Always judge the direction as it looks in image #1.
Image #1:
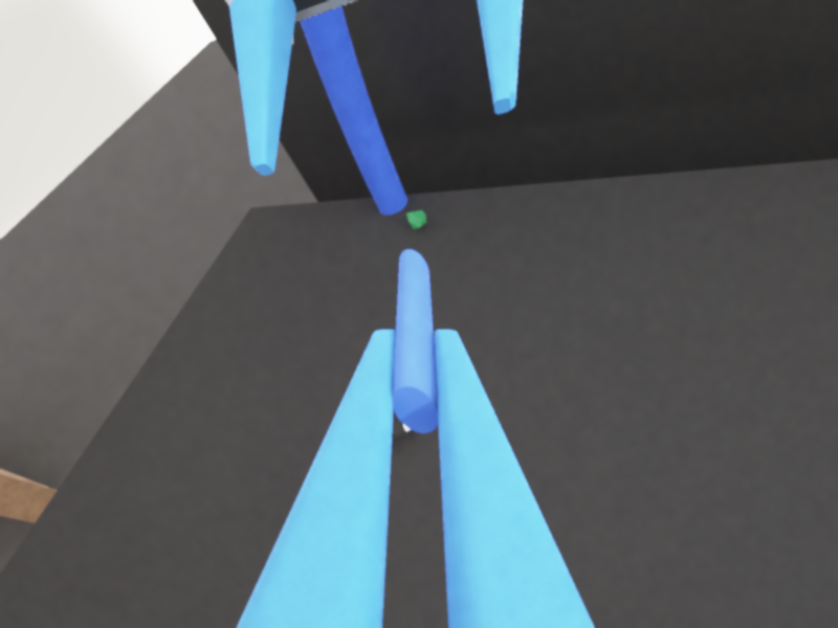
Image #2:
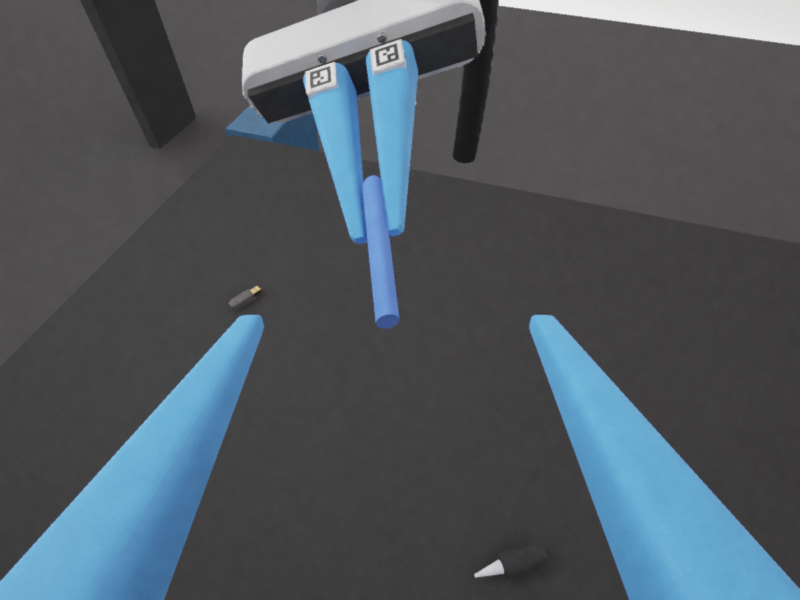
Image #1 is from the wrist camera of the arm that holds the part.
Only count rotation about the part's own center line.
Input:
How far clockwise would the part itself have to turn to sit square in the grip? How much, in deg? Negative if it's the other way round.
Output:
+21
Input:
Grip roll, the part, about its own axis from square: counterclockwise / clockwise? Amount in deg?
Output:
Counterclockwise, 21°
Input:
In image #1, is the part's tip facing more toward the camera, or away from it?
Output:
Away
